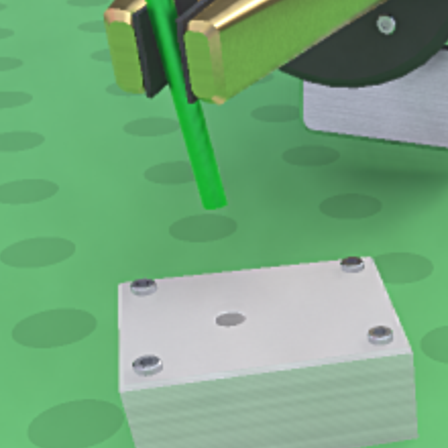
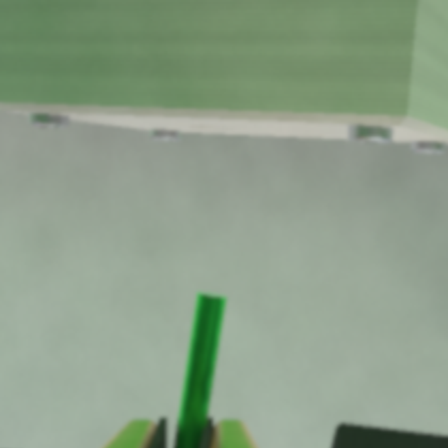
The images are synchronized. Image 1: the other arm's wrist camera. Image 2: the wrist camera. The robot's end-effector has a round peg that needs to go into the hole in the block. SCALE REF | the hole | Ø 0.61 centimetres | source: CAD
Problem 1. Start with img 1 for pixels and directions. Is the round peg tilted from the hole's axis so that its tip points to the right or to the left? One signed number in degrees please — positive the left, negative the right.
-4

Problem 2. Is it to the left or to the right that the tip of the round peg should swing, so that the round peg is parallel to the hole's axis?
Left

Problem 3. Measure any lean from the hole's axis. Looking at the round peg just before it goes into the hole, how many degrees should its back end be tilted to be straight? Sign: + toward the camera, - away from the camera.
+5°

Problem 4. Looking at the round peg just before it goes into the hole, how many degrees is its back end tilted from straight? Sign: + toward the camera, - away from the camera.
-5°

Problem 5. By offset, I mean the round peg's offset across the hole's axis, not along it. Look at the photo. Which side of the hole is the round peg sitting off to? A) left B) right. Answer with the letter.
B
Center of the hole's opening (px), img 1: (230, 318)
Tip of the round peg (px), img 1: (215, 205)
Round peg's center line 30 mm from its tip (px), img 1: (169, 37)
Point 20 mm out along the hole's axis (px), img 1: (212, 227)
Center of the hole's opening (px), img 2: (212, 127)
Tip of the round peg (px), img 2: (212, 294)
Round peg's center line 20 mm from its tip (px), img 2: (192, 421)
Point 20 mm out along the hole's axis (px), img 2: (206, 264)
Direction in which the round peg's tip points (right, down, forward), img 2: [0.16, -0.97, -0.17]
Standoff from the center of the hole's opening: 24 mm
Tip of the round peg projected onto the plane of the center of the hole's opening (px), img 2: (220, 127)
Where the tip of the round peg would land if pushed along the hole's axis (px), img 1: (236, 317)
